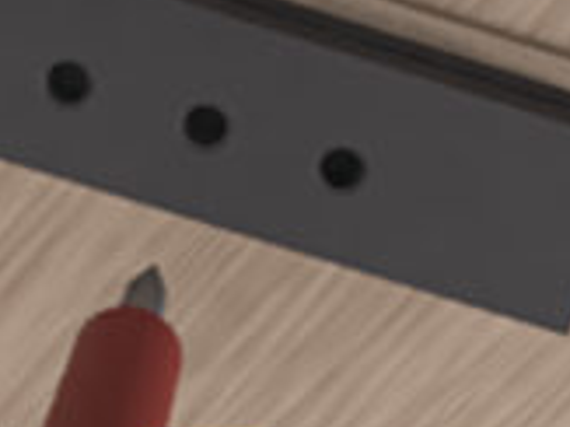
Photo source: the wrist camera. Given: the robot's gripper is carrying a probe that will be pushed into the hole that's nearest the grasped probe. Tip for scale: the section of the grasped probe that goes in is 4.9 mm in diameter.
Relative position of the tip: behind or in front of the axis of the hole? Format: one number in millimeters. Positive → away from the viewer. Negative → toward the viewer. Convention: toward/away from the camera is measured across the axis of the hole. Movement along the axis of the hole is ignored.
-3.9

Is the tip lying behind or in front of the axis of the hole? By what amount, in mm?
in front, 3.9 mm

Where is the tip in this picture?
[154, 266]

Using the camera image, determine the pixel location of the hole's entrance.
[204, 127]

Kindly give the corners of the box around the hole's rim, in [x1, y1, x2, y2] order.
[181, 106, 226, 148]

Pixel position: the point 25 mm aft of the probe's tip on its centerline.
[118, 387]

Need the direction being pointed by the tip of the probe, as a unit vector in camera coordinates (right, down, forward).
[0.03, -0.25, 0.97]

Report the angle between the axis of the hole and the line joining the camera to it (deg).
20°

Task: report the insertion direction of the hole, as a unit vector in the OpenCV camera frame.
[0.02, -0.25, 0.97]

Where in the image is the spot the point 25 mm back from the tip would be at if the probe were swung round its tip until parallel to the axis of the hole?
[118, 387]

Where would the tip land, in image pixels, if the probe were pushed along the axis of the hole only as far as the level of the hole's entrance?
[202, 100]
